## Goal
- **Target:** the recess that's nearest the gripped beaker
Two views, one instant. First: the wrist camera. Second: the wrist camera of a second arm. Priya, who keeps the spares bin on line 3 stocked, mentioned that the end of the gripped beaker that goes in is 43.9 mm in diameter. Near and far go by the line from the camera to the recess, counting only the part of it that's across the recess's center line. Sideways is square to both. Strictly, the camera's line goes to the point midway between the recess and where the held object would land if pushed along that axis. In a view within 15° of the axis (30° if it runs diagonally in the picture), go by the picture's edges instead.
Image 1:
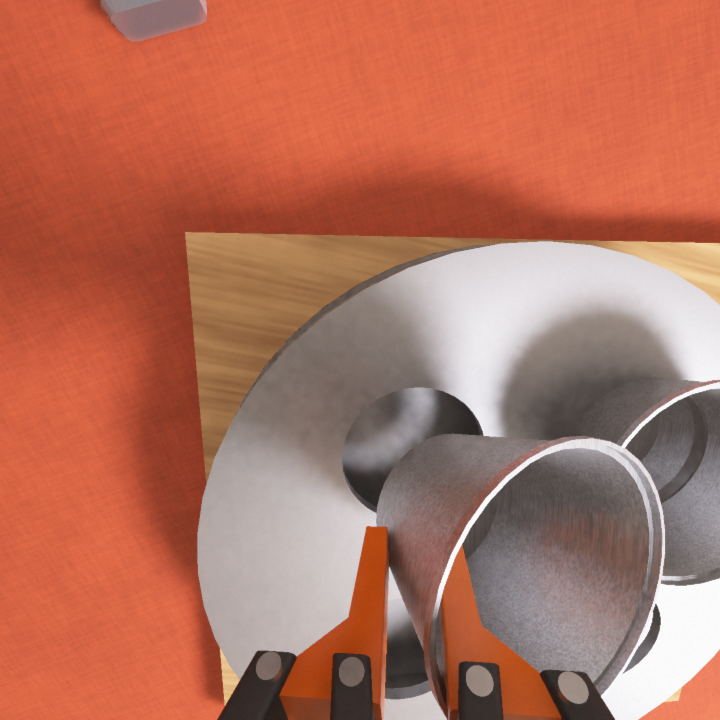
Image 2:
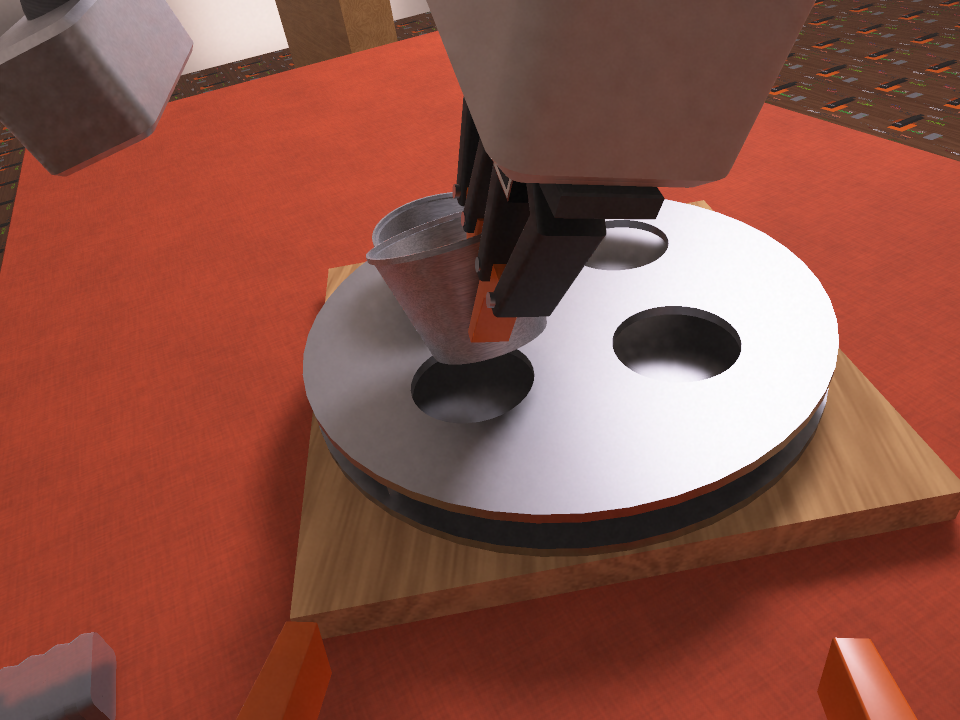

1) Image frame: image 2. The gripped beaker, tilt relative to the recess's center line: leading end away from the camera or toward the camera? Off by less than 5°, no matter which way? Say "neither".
toward
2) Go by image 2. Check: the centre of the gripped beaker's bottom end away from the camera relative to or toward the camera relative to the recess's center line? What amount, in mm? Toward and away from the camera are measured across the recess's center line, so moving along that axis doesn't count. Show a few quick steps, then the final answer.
Image 2: leading end at (489, 337), recess at (472, 379)
Image 1: leading end at (442, 505), recess at (414, 456)
Let g be the gap along the axis, d the offset away from image 2's camera, and s the offset to the right in image 2
s ≈ 9.2 mm
In image 2 it looks 13.9 mm out along the axis: 0.77 g + 0.64 d - 0.02 s = 13.9
In image 1 it looks 1.2 mm across the axis (right is positive): 0.89 d - 0.45 s = 1.2
Solving: g = 13.3 mm, d = 6.0 mm
Answer: 6.0 mm away
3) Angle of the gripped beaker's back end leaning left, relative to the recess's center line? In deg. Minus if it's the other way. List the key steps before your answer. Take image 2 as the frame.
Leading end at (489, 337)
30 mm back along its center line: (465, 261)
If it were straight, that would be at (478, 268)
The difference has a component of 11.4 px left
At about 2.85 px/mm, that's 11.4 / 2.85 = 4.0 mm
Its back end leans asin(4.0 / 30) = 8° that way, so its leading end points right
Answer: 8
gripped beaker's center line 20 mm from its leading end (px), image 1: (487, 538)
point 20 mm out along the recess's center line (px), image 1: (430, 490)
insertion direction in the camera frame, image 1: [-0.09, -0.24, 0.97]
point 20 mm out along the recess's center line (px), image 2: (464, 337)
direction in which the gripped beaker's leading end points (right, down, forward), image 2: [0.29, 0.89, 0.34]
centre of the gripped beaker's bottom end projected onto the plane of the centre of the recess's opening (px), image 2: (494, 365)
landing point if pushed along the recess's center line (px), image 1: (430, 481)
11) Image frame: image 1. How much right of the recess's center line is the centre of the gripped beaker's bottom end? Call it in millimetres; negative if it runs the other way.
1.1
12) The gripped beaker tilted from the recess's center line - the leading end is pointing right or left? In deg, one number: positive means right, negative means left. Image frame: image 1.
-20
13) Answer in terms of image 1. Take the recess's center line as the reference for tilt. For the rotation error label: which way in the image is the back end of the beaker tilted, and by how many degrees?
Right, 20°
